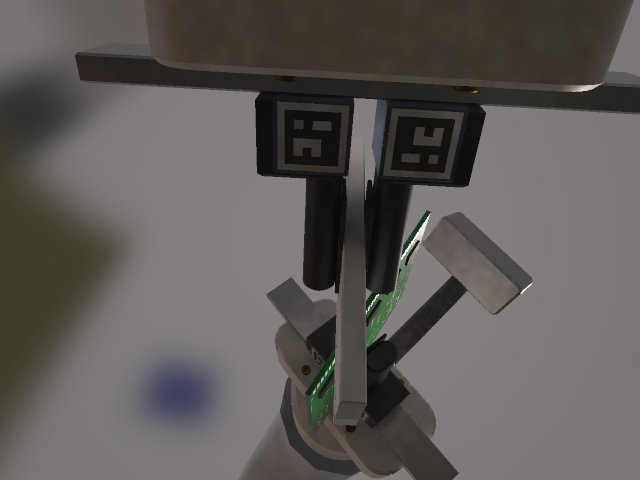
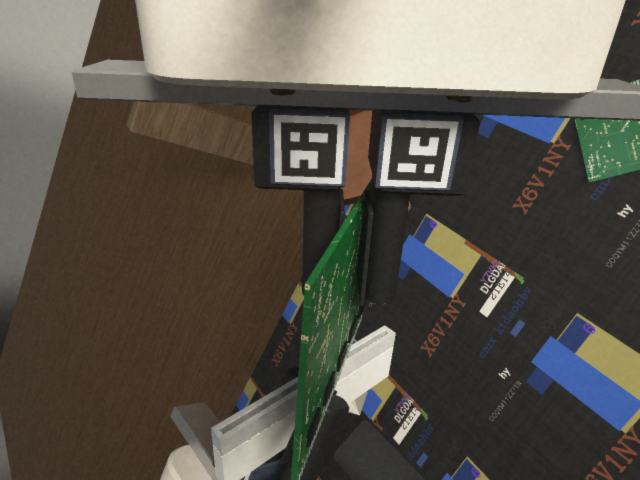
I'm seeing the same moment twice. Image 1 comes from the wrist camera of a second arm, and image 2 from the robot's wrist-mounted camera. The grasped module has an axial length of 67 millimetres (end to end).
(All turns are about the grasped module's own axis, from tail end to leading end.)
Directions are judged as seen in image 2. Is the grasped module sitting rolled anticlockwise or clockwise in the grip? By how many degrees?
Clockwise, 17.3 degrees
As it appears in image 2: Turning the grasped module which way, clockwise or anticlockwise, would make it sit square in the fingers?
Anticlockwise
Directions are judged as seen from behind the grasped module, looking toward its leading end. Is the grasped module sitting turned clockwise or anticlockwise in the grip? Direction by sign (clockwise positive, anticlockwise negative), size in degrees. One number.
+17.3
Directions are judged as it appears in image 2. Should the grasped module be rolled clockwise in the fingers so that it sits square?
No
